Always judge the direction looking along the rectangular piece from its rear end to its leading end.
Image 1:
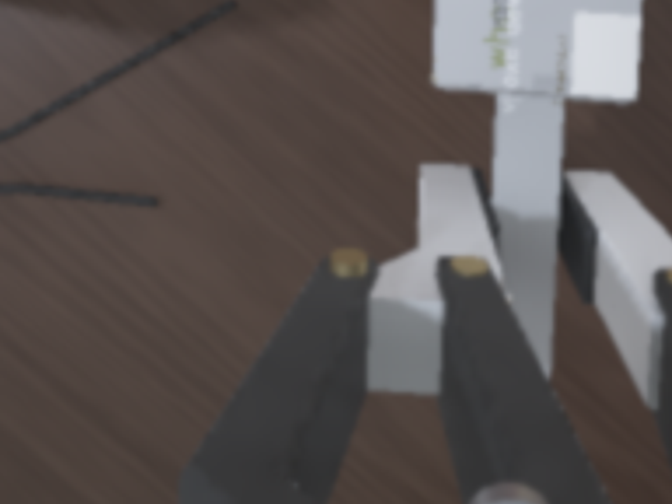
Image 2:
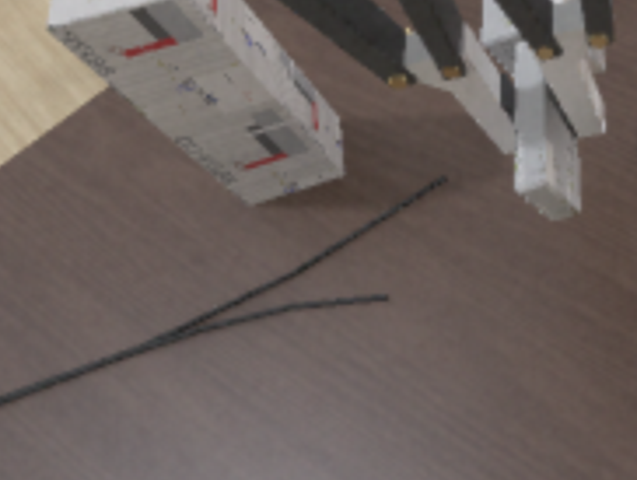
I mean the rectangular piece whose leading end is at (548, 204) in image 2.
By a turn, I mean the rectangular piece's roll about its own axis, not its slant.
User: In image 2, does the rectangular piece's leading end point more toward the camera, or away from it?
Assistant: Toward

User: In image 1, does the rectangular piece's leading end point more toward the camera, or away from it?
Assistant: Away

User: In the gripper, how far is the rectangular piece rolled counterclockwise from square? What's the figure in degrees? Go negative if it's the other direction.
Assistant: -9.1
